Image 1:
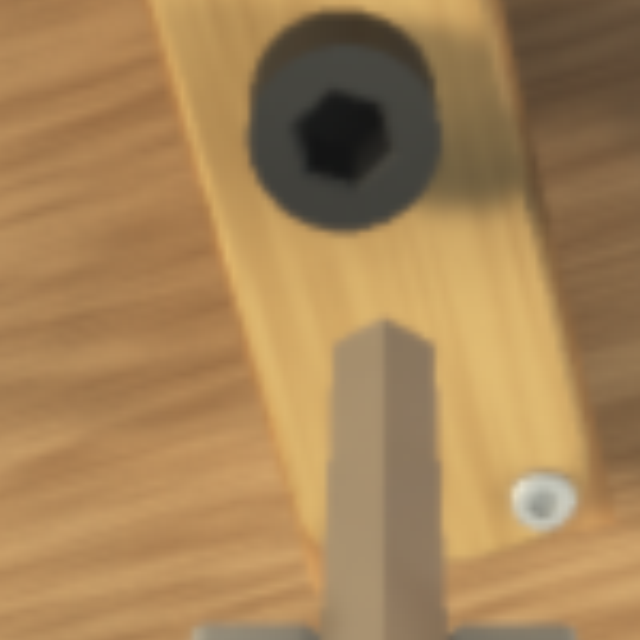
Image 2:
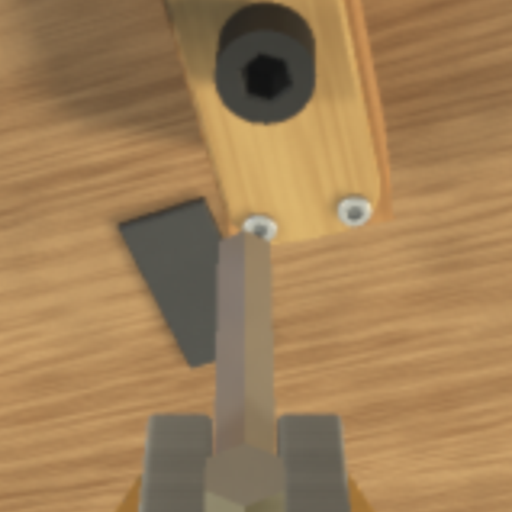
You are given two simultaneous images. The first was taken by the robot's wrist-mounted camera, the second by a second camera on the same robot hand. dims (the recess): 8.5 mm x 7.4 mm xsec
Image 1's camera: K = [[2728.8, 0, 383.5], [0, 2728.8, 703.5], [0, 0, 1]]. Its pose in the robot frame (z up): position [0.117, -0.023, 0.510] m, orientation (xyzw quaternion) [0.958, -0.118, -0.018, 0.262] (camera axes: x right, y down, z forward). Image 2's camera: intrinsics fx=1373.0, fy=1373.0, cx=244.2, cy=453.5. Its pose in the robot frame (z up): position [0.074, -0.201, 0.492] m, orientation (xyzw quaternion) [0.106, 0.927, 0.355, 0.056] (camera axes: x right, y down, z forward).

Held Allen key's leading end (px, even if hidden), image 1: [384, 368]
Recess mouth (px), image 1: [344, 140]
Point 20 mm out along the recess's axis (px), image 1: [348, 222]
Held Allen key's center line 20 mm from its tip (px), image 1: [384, 486]
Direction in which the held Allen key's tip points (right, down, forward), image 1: [0.00, -0.49, 0.87]
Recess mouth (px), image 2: [265, 78]
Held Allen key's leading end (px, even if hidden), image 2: [244, 252]
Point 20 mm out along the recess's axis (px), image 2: [263, 139]
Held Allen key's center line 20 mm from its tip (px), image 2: [244, 343]
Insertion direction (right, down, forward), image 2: [0.03, -0.67, 0.74]
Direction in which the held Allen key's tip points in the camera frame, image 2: [0.00, -0.69, 0.73]
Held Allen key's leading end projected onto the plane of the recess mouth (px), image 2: [253, 81]
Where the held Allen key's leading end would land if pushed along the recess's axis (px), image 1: [367, 135]

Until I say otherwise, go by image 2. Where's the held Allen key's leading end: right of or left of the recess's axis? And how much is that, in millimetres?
2.0 mm left

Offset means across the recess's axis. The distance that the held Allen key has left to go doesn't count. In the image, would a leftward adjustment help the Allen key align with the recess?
No

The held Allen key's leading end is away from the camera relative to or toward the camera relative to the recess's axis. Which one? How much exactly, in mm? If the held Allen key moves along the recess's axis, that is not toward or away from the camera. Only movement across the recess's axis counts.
0.5 mm away

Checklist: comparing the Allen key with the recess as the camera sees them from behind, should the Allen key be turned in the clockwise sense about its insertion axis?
No

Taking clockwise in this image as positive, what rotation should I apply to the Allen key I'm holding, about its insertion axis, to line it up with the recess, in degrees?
-14°

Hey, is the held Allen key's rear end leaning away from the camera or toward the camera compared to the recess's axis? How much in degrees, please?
1° away

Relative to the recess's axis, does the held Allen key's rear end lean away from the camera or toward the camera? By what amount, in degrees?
1° away

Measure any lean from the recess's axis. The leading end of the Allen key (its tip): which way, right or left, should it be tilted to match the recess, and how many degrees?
Right, 2°
